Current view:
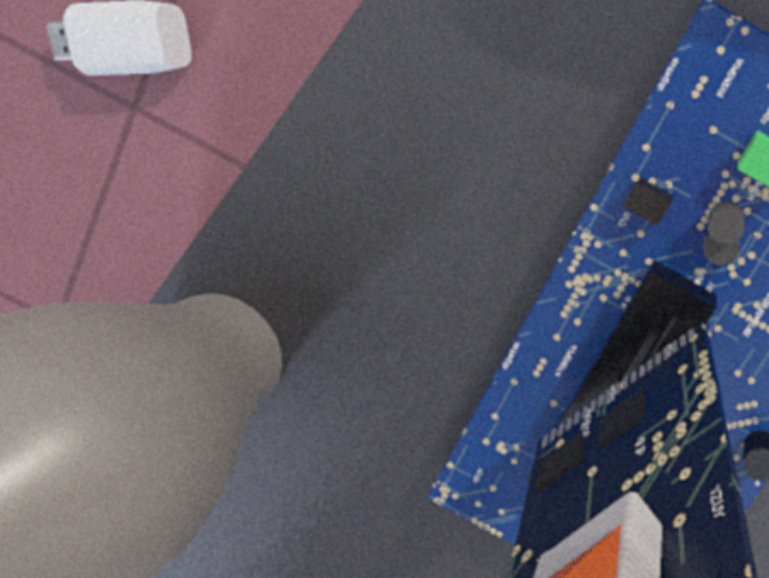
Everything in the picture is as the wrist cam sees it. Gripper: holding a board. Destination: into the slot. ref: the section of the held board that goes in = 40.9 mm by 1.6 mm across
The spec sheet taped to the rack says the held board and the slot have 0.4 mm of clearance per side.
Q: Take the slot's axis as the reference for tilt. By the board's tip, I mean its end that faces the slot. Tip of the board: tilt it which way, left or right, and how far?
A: 8° to the right

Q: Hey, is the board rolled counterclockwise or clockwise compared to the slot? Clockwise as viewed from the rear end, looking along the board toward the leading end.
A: Clockwise

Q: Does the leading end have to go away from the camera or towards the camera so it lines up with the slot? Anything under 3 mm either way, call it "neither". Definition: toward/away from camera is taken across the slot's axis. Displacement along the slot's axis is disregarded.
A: Away

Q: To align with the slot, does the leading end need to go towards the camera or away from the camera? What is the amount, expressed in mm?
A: Away, 5.1 mm
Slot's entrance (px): (617, 398)
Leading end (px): (622, 383)
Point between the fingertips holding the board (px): (627, 576)
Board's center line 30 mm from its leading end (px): (616, 493)
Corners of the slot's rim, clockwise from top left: (662, 312), (673, 318), (575, 478), (565, 473)
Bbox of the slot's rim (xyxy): [565, 312, 673, 478]
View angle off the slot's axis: 32°
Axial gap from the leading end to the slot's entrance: 2.8 mm
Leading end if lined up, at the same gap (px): (615, 405)
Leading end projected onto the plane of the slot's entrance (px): (624, 376)
